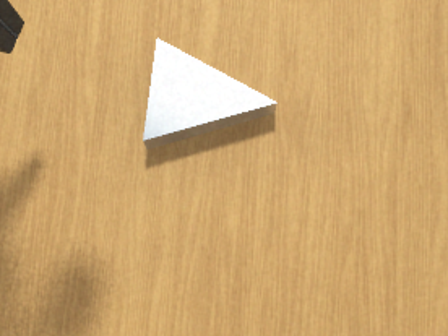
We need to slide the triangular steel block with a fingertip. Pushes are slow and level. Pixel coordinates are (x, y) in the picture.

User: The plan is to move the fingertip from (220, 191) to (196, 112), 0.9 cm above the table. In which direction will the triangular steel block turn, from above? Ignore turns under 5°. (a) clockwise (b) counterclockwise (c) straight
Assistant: c
